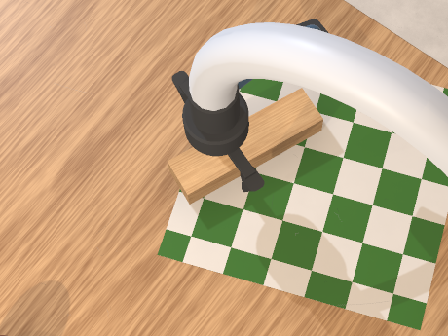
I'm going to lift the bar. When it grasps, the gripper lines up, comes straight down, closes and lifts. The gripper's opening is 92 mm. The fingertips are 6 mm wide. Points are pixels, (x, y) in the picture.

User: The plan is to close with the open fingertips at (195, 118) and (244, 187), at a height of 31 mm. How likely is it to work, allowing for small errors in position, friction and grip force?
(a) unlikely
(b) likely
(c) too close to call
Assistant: c
